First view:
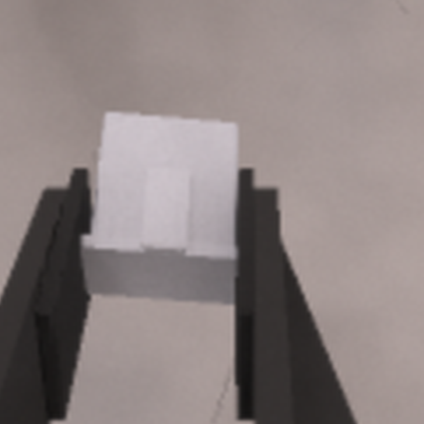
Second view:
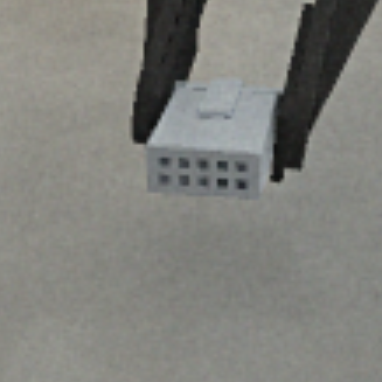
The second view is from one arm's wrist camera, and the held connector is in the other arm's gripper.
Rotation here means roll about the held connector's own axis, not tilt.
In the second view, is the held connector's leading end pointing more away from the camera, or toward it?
toward
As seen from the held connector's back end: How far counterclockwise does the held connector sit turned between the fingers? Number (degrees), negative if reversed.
-7
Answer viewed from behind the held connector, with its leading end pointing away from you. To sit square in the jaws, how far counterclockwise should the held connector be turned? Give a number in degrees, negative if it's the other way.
+7
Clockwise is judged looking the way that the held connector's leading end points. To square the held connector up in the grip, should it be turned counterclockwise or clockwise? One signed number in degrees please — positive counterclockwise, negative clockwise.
+7
